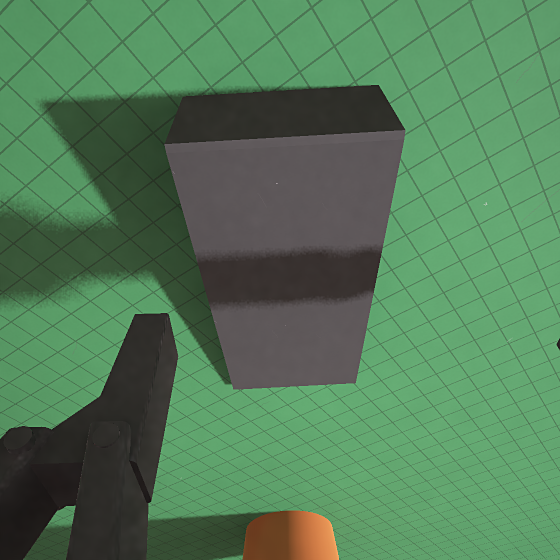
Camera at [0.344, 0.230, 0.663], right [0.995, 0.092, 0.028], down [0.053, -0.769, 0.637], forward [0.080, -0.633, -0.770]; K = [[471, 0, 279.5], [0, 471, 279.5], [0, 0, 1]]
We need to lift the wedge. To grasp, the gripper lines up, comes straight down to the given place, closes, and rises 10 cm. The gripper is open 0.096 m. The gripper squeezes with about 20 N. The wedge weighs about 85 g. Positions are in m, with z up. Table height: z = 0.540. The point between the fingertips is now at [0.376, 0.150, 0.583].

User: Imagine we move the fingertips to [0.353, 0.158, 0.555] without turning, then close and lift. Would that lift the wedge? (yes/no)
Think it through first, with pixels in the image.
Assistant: Open fingertips: [103, 240] and [452, 230]
Their height above the table: 0.015 m
Way in: clear.
The fingers overlap it by 0.009 m from their tips.
Width at the pads: 0.049 m
Once gripped, the pads press on it head-on.
Weight: about 85 g
Center of mass: [288, 248], 0.009 m horizontally from the middle of where it's gripped
The pads can hold that.
Answer: yes

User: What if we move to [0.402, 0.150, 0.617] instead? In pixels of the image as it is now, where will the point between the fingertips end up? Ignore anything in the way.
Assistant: [539, 465]

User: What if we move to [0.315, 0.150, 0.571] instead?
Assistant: [126, 286]

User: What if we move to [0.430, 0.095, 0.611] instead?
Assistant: [534, 548]
